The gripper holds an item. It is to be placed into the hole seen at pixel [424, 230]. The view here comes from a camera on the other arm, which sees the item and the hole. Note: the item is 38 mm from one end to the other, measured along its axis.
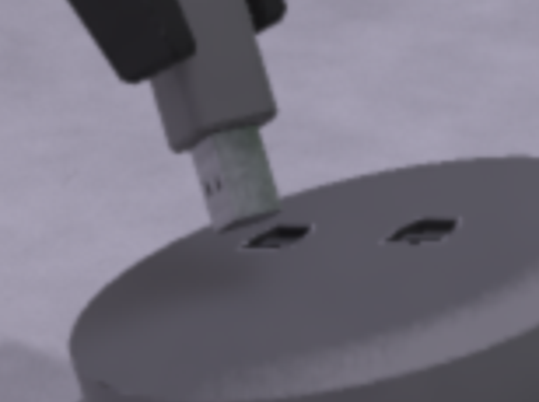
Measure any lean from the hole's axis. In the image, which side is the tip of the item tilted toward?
Right
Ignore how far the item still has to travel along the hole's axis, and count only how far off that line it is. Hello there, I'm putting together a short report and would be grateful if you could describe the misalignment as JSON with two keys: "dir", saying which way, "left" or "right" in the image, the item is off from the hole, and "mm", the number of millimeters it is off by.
{"dir": "left", "mm": 21.5}
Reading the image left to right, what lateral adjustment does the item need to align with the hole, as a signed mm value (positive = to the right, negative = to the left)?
+21.5 mm
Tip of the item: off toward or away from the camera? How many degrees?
Toward, 24°
